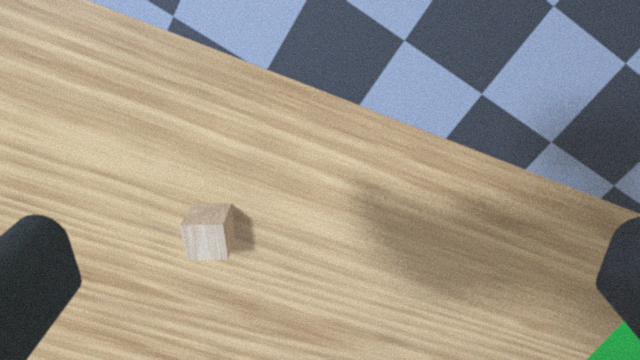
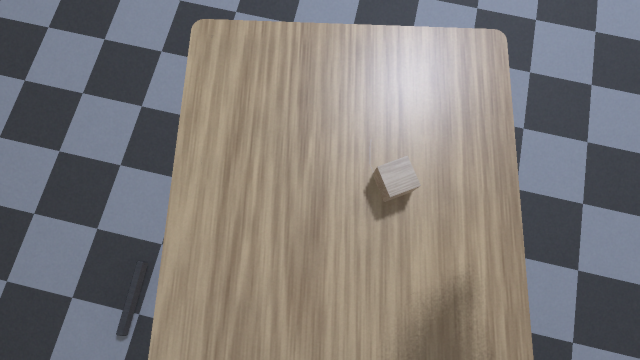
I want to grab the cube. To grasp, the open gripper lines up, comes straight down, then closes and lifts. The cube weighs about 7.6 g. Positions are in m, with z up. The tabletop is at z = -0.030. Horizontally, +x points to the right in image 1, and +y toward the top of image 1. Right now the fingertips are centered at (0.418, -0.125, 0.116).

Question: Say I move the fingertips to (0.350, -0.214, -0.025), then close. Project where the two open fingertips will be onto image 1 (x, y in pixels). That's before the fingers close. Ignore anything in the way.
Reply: (122, 230) and (305, 231)

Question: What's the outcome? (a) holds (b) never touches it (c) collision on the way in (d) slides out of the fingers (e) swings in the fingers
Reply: a
